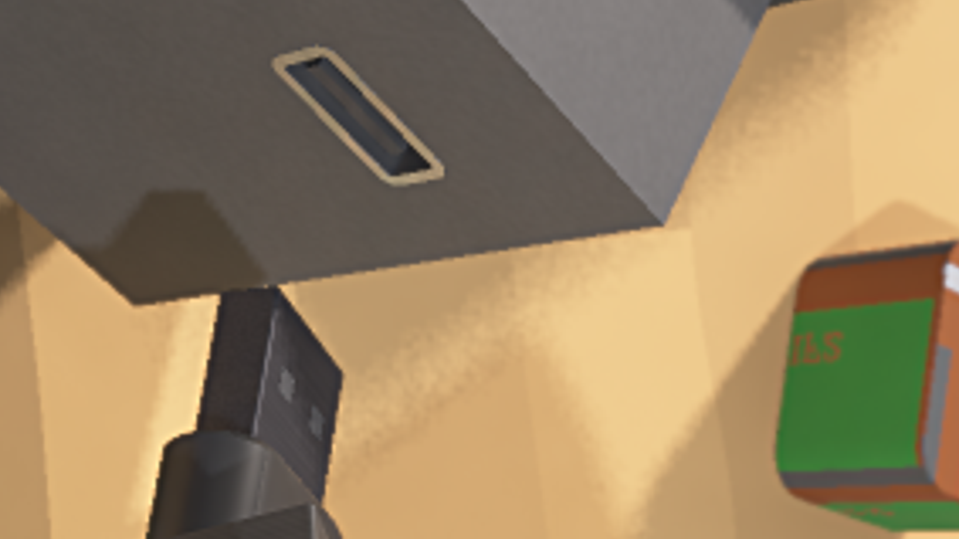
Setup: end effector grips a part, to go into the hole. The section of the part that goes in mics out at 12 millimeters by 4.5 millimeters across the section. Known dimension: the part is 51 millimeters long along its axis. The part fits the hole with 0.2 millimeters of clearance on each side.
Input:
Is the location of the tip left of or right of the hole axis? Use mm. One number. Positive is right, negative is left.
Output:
2
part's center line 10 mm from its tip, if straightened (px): (220, 452)
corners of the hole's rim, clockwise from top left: (282, 66), (326, 54), (435, 168), (390, 177)
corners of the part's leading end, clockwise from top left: (218, 289), (280, 284), (346, 372), (287, 376)
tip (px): (283, 332)
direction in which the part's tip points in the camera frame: [0.16, -0.92, 0.36]
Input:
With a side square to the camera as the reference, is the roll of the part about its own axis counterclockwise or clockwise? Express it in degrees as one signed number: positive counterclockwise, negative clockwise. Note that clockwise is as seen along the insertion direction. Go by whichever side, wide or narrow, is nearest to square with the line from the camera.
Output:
28
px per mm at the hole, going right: 14.0
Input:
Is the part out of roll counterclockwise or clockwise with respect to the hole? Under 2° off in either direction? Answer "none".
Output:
clockwise
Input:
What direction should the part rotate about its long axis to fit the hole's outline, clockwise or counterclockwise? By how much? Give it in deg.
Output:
23° counterclockwise
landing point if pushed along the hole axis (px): (392, 125)
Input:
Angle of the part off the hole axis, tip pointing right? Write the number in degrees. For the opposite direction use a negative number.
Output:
-16
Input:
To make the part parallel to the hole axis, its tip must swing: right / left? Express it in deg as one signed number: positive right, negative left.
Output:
16
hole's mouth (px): (359, 117)
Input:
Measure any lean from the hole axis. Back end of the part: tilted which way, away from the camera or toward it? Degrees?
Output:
Toward the camera, 5°
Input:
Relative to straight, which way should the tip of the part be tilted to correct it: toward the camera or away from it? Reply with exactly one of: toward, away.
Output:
toward
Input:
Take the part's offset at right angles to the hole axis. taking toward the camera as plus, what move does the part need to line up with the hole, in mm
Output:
-1 mm
